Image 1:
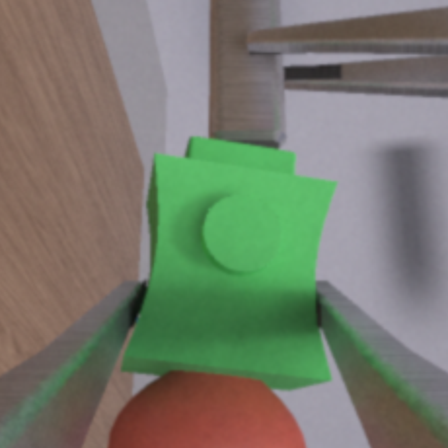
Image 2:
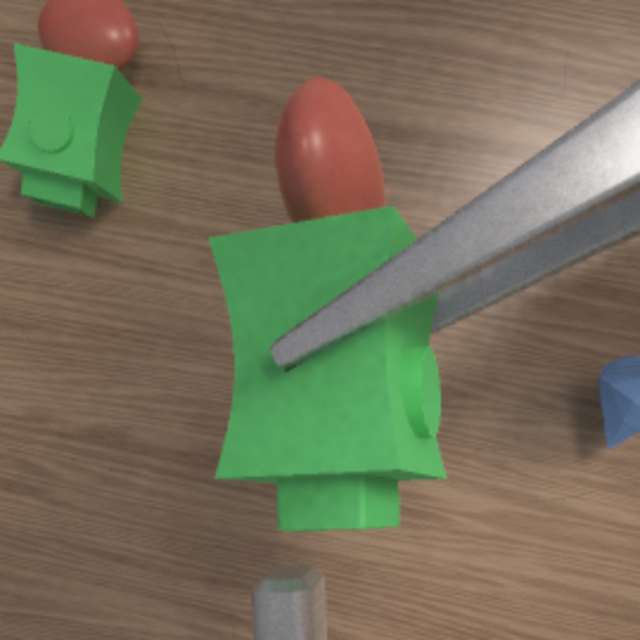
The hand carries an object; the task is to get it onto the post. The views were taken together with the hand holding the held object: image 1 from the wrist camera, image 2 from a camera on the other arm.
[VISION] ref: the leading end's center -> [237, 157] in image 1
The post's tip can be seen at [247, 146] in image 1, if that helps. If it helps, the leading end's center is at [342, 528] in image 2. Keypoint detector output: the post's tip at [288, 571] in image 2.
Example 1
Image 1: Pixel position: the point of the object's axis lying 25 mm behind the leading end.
[228, 255]

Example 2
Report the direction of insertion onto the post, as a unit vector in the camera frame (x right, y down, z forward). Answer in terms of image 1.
[0.00, -0.92, 0.40]

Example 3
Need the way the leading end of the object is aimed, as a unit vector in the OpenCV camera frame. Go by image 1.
[0.10, -0.91, 0.40]

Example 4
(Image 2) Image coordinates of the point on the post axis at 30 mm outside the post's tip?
[281, 414]

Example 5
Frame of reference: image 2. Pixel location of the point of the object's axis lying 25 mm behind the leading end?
[338, 398]

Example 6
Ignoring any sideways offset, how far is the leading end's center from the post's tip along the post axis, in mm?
7.7 mm

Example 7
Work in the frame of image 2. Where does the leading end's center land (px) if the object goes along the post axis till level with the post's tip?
[343, 568]

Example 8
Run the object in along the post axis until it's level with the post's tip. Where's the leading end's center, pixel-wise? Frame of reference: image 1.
[237, 129]

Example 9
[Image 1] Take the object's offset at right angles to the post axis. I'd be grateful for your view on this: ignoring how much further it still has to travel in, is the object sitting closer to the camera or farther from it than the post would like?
closer

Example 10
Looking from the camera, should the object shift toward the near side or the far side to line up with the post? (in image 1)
Far side

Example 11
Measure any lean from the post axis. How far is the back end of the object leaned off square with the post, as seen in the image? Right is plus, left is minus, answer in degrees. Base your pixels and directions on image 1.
-6°

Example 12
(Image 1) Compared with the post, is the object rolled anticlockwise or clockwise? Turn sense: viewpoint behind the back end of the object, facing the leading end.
clockwise

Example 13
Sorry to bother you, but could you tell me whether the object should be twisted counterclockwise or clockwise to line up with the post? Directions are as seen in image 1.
Counterclockwise

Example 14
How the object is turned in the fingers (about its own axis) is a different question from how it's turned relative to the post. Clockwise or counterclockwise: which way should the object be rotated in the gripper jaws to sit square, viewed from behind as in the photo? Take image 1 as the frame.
Counterclockwise

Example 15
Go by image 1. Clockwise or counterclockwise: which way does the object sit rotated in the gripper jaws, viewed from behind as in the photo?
Clockwise
